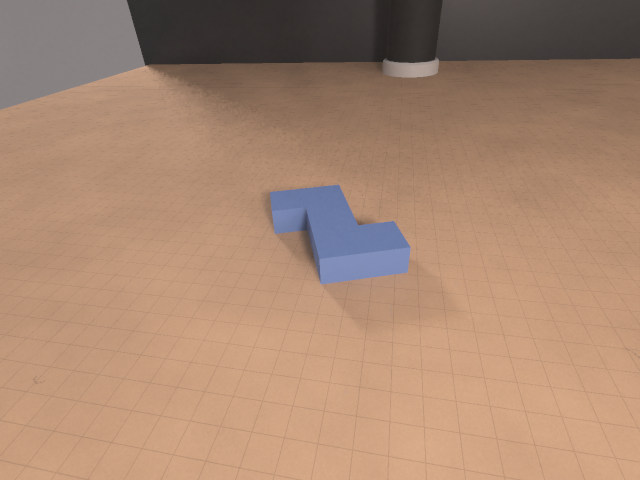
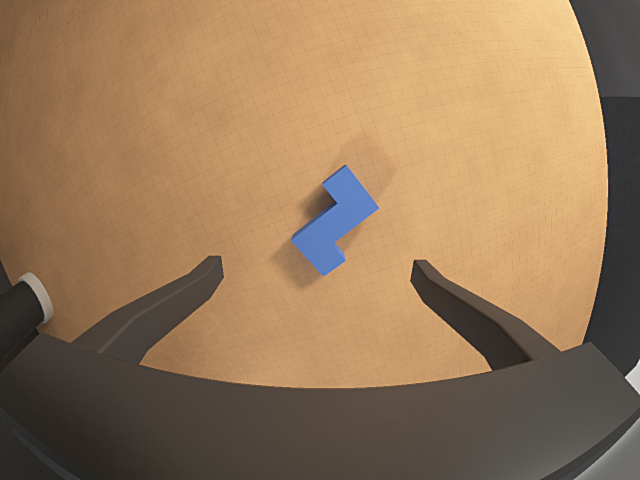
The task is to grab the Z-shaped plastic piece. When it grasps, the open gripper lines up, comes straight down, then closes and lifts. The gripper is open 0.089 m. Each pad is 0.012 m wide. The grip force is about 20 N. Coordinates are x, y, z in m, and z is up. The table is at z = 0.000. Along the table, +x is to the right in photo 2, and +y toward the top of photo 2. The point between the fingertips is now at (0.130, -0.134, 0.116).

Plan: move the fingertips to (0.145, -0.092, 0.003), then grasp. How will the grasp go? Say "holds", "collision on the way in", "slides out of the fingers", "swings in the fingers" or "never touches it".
slides out of the fingers
